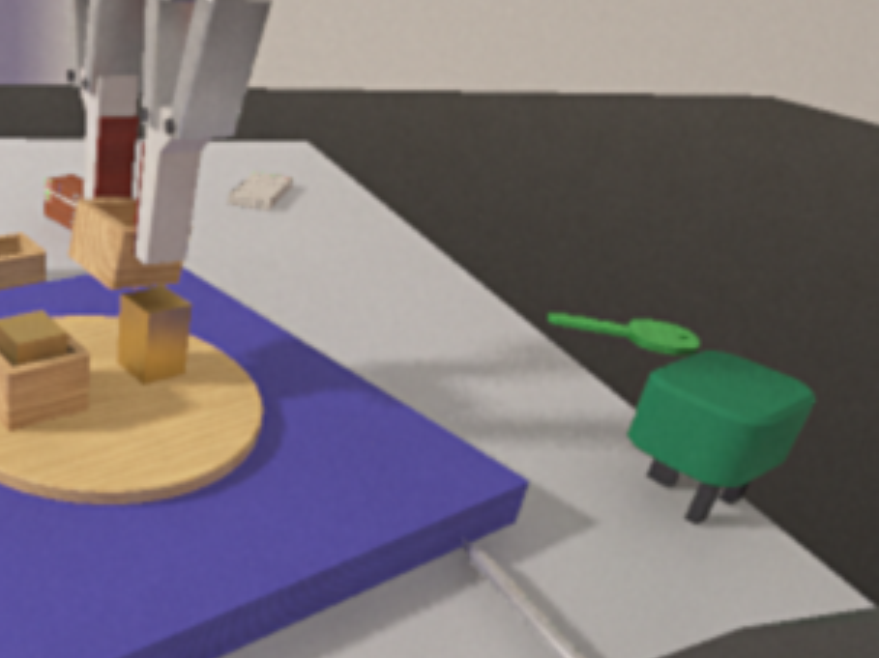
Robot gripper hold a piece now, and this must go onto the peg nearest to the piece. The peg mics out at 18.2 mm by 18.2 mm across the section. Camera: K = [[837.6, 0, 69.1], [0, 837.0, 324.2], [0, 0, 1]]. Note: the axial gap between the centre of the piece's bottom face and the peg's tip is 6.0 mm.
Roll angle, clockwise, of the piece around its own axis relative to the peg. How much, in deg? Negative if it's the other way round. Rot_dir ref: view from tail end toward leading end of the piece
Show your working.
Across its leading end, its midline runs from (88, 272) to (155, 266)
Matched to the peg, that would run from (86, 271) to (156, 267)
So it's rolled about 3° counterclockwise
Answer: -3
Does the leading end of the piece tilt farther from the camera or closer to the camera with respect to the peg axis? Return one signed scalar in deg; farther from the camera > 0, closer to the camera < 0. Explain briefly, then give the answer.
If it were straight, the piece would be seen about 67° from end-on
It's seen about 68° from end-on
Its tail end leans 68 - 67 = 1° farther from the camera, so its leading end points closer to the camera
Answer: -1
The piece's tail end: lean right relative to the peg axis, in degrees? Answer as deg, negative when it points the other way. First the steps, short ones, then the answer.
Leading end at (122, 269)
20 mm back along its center line: (134, 217)
If it were straight, that would be at (125, 217)
The difference has a component of 8.1 px right
At about 2.84 px/mm, that's 8.1 / 2.84 = 2.9 mm
Its tail end leans asin(2.9 / 20) = 8° that way, so its leading end points left
Answer: 8
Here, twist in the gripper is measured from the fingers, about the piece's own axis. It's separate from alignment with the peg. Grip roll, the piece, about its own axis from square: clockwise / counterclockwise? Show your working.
Across its leading end, its midline runs from (88, 272) to (155, 266)
Square in the fingers, that would run from (84, 268) to (159, 269)
So it's rolled about 10° counterclockwise
Answer: counterclockwise
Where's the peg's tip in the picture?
(156, 299)
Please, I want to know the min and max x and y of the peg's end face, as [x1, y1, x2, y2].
[120, 284, 192, 314]
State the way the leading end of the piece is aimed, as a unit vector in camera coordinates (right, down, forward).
[-0.17, 0.88, 0.44]
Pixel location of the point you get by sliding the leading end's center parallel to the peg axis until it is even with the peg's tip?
(121, 284)
